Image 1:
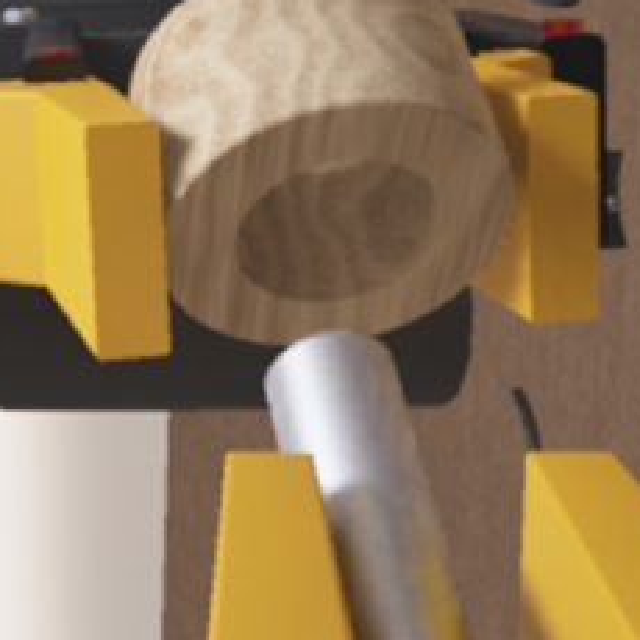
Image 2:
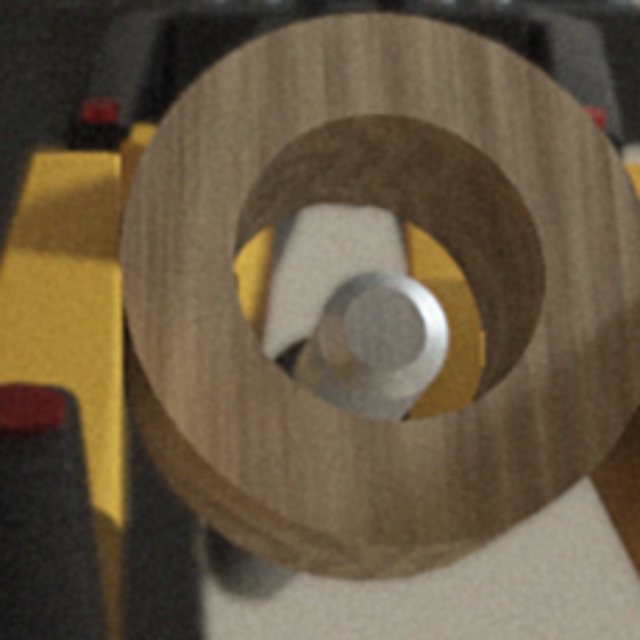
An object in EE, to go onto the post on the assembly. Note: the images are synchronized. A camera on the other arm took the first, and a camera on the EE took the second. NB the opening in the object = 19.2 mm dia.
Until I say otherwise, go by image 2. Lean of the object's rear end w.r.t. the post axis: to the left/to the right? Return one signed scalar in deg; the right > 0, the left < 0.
0
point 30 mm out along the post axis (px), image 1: (260, 103)
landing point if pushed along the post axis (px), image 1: (380, 384)
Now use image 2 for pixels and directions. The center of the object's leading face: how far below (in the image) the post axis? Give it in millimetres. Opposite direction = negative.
4.4
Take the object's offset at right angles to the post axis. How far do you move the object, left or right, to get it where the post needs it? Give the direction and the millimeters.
5.4 mm right
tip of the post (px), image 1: (325, 356)
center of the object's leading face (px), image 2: (348, 334)
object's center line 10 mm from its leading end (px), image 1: (317, 155)
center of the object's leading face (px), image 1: (339, 233)
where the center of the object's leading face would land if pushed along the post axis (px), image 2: (321, 384)
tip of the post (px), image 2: (385, 328)
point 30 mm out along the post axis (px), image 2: (450, 223)
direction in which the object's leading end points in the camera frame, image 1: [0.15, 0.73, -0.67]
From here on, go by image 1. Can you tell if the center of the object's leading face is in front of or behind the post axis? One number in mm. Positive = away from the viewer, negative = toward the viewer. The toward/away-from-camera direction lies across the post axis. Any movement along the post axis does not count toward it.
5.8
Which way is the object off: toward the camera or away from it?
Away from the camera, 5.8 mm.
